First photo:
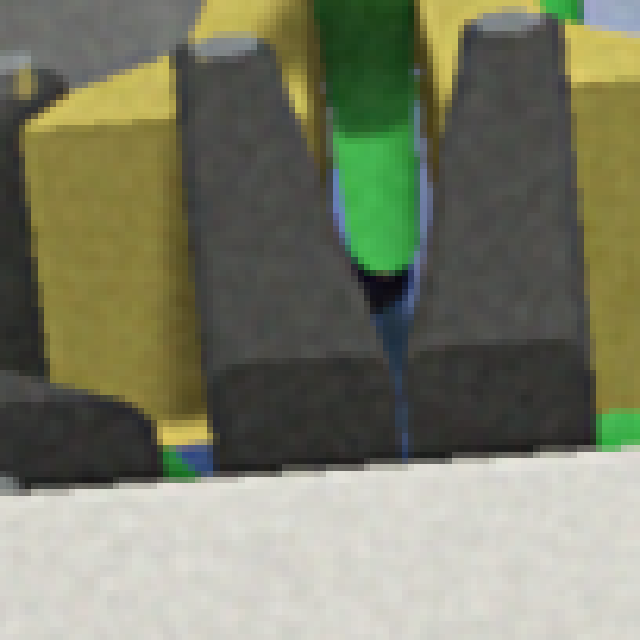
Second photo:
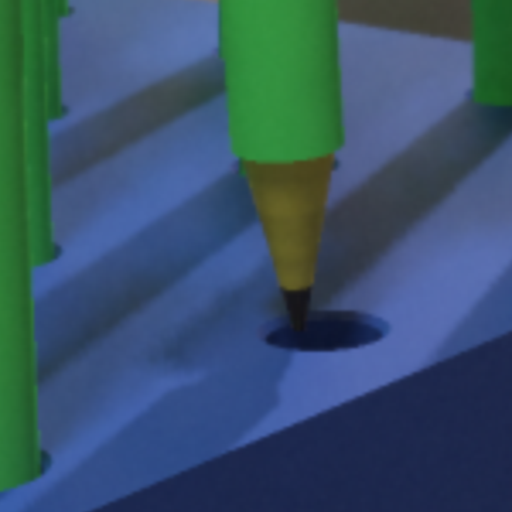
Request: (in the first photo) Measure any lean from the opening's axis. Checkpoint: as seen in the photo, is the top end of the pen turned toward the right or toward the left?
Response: right
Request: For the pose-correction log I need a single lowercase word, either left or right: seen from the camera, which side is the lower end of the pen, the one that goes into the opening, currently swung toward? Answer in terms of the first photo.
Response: left
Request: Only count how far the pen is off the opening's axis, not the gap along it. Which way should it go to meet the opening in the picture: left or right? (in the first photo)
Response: Left
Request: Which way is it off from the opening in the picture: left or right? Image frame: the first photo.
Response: Right
